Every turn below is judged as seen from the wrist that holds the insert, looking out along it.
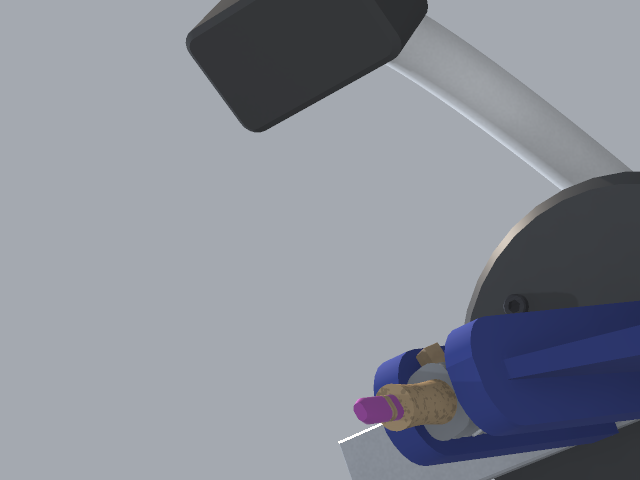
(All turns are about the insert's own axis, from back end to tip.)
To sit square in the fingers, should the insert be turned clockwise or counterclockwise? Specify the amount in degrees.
13° counterclockwise
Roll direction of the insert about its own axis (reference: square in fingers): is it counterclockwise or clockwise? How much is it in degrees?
13° clockwise
